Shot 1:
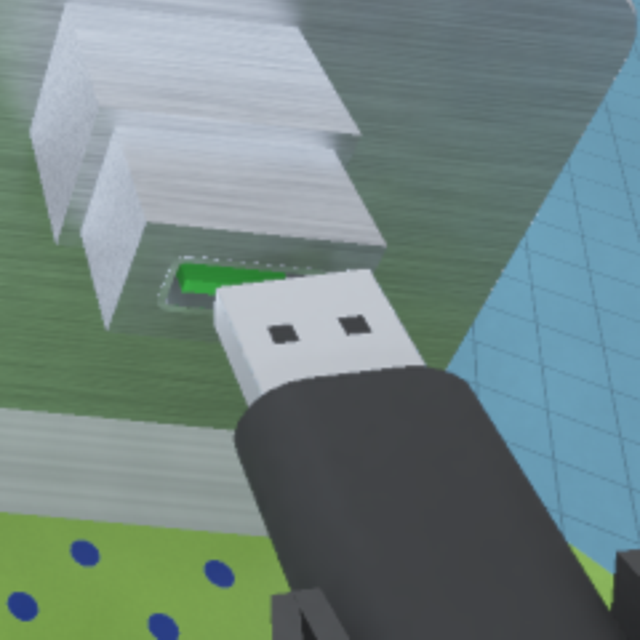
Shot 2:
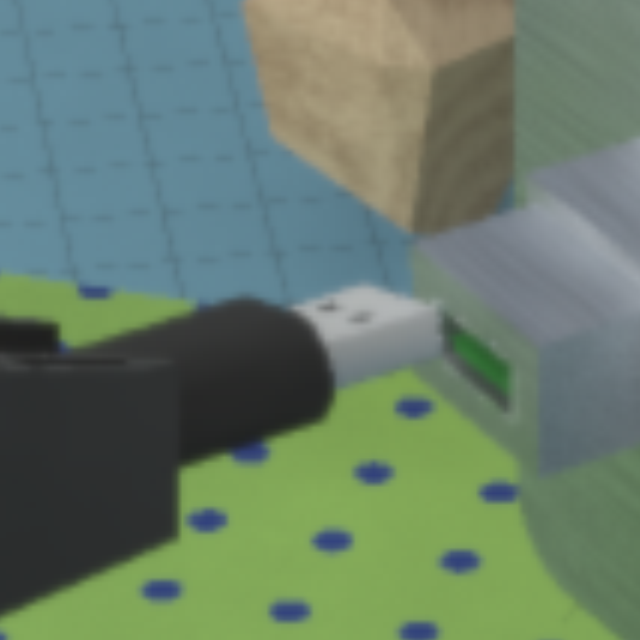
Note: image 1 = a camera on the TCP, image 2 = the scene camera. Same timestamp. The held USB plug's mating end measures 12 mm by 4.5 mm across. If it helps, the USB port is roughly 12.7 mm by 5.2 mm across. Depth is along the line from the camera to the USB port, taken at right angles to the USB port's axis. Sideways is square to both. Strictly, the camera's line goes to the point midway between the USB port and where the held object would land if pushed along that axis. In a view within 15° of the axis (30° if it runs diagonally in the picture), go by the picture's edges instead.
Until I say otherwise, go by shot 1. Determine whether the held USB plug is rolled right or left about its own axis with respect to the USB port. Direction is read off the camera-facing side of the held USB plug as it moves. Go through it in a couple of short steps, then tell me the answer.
Across its tip, its midline runs from (214, 306) to (366, 287)
Matched to the USB port, that would run from (217, 290) to (362, 302)
So it's rolled about 16° left
Answer: Left
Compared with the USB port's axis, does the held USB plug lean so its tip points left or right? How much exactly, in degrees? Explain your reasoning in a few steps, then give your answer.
Tip at (290, 296)
20 mm back along its center line: (399, 514)
If it were straight, that would be at (387, 518)
The difference has a component of 12.5 px right
At about 15.89 px/mm, that's 12.5 / 15.89 = 0.8 mm
Its rear end leans asin(0.8 / 20) = 2° that way, so its tip points left
Answer: Left, 2 degrees
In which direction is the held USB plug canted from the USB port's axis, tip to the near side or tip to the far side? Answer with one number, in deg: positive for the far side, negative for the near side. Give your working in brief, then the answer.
If it were straight, the held USB plug would be seen about 49° from end-on
It's seen about 49° from end-on
Its rear end leans 49 - 49 = 0°
Answer: 0
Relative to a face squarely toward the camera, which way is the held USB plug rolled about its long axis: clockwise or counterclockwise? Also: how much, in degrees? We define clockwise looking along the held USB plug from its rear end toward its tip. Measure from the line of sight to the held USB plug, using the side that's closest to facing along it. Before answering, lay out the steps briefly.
Across its tip, its midline runs from (214, 306) to (366, 287)
Square to the camera, that would run from (218, 324) to (363, 268)
So it's rolled about 21° clockwise
Answer: Clockwise, 21 degrees
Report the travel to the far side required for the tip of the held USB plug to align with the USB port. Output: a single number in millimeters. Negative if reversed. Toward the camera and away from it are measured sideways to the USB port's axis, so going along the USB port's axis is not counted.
5.2
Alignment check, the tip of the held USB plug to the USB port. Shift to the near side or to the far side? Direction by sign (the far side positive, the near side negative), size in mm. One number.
5.2
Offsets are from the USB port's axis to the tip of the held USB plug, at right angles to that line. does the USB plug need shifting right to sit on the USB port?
no
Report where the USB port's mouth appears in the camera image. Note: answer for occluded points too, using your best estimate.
(242, 290)
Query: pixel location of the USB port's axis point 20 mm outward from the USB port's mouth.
(321, 488)
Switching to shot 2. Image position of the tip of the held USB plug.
(405, 319)
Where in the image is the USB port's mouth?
(474, 360)
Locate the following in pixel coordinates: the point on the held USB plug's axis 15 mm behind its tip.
(255, 367)
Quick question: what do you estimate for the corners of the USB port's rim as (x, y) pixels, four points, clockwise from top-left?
(435, 302), (512, 366), (512, 418), (436, 354)
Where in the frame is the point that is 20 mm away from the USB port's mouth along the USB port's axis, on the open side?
(274, 425)
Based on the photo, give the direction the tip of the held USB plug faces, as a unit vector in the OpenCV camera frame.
[0.83, -0.28, 0.48]
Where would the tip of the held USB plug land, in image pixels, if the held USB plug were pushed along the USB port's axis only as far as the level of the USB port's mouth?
(472, 297)
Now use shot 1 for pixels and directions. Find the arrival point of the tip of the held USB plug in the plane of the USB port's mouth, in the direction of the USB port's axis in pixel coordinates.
(264, 237)
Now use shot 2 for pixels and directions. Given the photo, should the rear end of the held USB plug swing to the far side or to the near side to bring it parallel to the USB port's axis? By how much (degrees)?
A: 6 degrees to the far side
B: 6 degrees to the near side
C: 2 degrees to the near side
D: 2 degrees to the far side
D
